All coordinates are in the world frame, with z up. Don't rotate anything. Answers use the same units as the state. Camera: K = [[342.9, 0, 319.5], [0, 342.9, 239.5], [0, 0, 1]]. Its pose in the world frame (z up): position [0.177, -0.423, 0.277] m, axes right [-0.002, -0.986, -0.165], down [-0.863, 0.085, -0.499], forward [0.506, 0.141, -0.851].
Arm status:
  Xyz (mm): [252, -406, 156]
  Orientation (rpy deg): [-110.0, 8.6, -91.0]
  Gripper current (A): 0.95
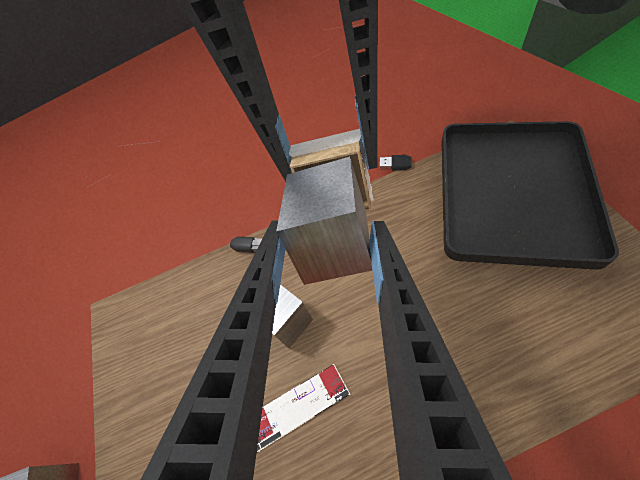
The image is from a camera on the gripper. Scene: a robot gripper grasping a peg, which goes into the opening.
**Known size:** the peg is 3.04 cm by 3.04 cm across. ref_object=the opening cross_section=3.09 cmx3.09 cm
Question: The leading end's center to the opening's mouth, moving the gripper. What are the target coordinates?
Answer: [255, -408, 154]
